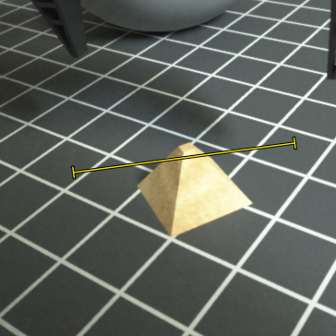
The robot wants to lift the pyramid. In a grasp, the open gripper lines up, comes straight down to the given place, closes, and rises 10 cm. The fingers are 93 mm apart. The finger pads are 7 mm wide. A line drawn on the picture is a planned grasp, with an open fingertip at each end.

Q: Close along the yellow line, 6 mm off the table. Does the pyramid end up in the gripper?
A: No
